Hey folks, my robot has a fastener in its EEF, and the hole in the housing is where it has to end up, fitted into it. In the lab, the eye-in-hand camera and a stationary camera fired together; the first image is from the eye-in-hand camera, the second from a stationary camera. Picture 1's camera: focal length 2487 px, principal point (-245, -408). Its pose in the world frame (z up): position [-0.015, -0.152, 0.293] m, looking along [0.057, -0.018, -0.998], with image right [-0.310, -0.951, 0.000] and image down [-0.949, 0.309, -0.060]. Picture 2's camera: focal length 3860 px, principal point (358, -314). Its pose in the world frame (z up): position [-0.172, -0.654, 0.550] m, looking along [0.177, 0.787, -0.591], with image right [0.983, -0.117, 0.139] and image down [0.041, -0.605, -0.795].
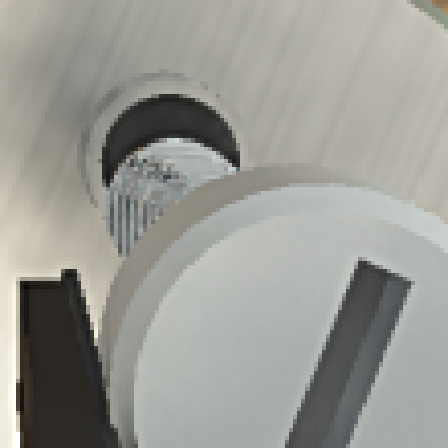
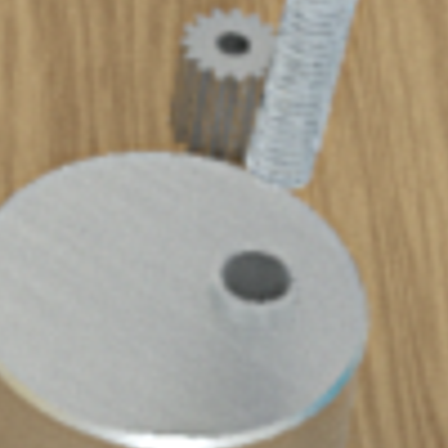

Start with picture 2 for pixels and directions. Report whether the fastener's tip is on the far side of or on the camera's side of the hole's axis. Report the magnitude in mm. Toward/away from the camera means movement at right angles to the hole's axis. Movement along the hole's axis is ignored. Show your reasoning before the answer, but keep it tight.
Picture 2: tip at (278, 169), hole at (256, 277)
Picture 1: tip at (176, 209), hole at (170, 164)
Let g be the gap along the axis, d the offset away from picture 2's camera, and s the offset to the right in picture 2
s ≈ 0.6 mm
In picture 2 it looks 18.9 mm out along the axis: 0.71 g + 0.71 d = 18.9
In picture 1 it looks 2.8 mm out along the axis: 0.23 g - 0.62 d - 0.75 s = 2.8
Solving: g = 23.2 mm, d = 3.4 mm
Answer: far side, 3.4 mm
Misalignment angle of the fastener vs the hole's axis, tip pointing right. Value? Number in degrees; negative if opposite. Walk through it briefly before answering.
Tip at (278, 169)
30 mm back along its center line: (311, 37)
If it were straight, that would be at (300, 42)
The difference has a component of 10.1 px right
At about 5.88 px/mm, that's 10.1 / 5.88 = 1.7 mm
Its rear end leans asin(1.7 / 30) = 3° that way, so its tip points left
Answer: -3
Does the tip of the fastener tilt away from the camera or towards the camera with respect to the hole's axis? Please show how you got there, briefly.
If it were straight, the fastener would be seen about 47° from end-on
It's seen about 50° from end-on
Its rear end leans 50 - 47 = 3° away from the camera, so its tip points towards the camera
Answer: towards
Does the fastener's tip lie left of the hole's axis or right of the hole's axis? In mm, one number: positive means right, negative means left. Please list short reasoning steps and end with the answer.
Tip at (278, 169), hole at (256, 277)
Gap along the axis ≈ 23.4 mm
Pushed straight in, it lands at (261, 264)
Its miss has a component of 3.2 px right
Scale that way ≈ 5.63 px/mm
Offset = 3.2 / 5.63 = 0.6 mm
Answer: 0.6
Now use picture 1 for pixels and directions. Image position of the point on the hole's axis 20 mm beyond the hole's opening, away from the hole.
(210, 204)
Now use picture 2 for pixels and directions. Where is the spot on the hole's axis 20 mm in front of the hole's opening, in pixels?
(270, 196)
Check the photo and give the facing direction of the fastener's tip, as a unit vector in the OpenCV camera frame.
[-0.20, 0.82, 0.54]
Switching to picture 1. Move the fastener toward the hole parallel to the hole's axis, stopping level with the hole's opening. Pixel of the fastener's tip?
(133, 161)
